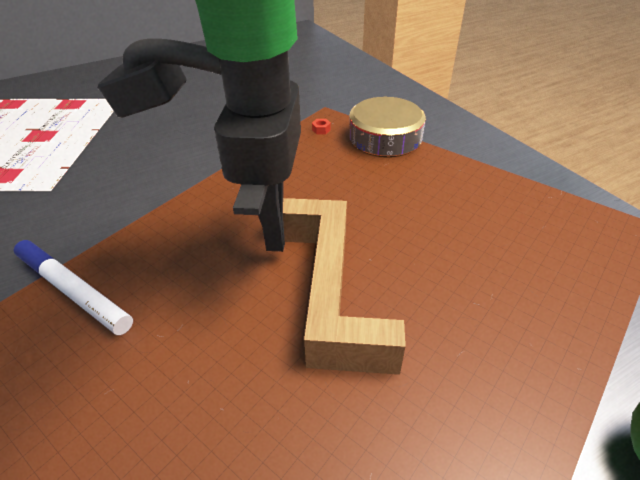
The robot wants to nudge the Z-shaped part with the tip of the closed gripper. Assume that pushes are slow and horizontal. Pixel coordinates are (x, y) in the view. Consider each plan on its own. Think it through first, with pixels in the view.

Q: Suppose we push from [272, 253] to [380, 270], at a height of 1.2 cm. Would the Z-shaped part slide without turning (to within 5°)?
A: Center of mass: [328, 274]
Looking along the push, its line passes 1.8 cm left of the center of mass.
Pushing on the left turns it clockwise.
Answer: No.

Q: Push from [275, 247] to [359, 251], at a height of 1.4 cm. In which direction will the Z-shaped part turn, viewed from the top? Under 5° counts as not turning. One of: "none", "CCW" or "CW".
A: Center of mass: [328, 274]
Looking along the push, its line passes 3.0 cm left of the center of mass.
Pushing on the left turns it clockwise.
Answer: CW
